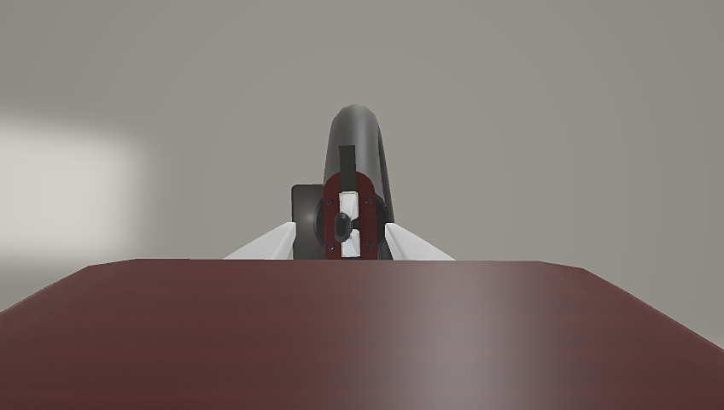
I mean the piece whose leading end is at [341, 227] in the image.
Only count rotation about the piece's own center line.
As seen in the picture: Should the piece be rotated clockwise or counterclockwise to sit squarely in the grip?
Counterclockwise
